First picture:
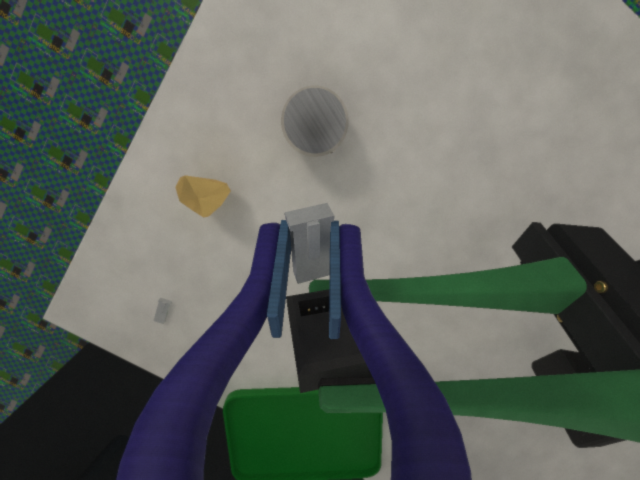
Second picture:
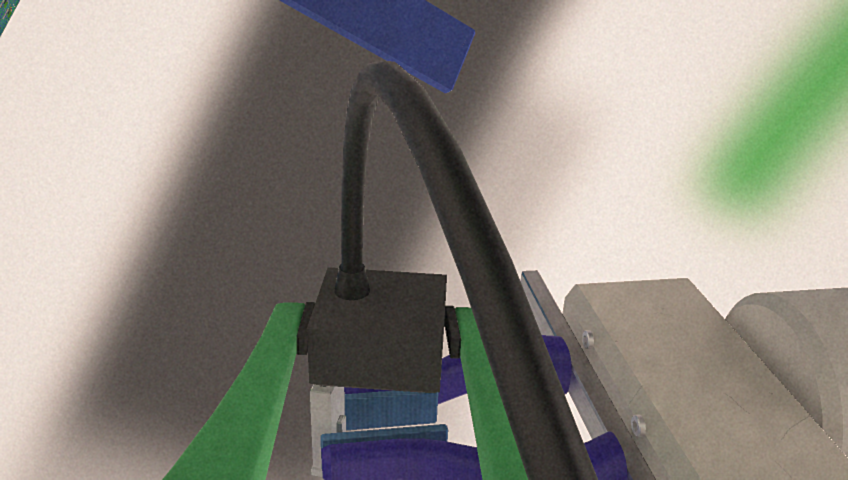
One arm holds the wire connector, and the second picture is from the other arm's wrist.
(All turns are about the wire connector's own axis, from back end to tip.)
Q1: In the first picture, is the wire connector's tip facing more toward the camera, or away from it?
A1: away
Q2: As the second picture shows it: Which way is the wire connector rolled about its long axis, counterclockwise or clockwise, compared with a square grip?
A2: clockwise
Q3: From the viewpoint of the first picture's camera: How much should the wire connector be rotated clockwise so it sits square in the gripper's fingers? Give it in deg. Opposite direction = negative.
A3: 20
